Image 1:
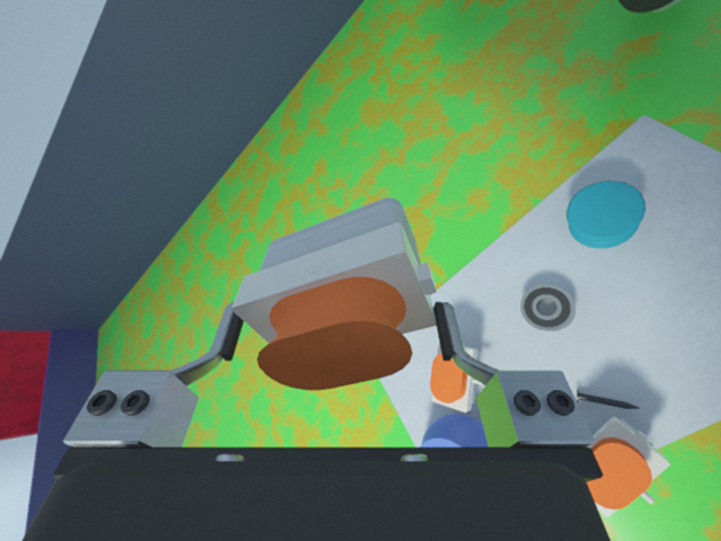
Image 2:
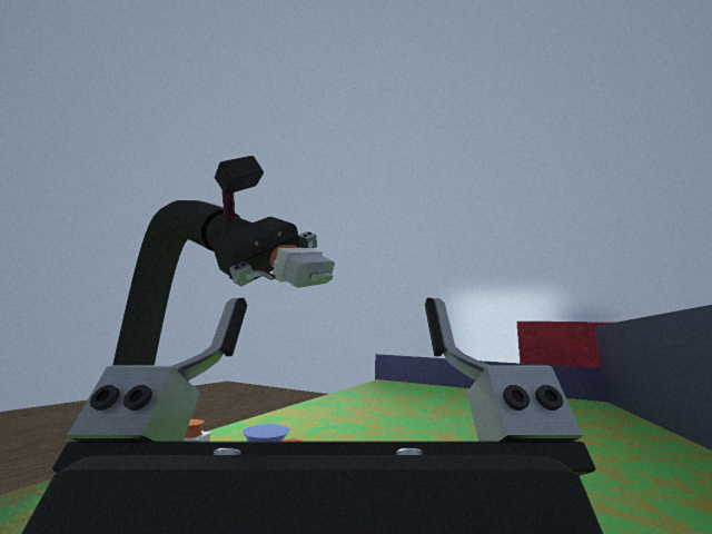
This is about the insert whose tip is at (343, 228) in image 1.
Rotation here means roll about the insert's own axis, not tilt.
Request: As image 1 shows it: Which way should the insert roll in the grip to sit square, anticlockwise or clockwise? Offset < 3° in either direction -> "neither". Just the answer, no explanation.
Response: Clockwise

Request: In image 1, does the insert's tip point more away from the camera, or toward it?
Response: Away
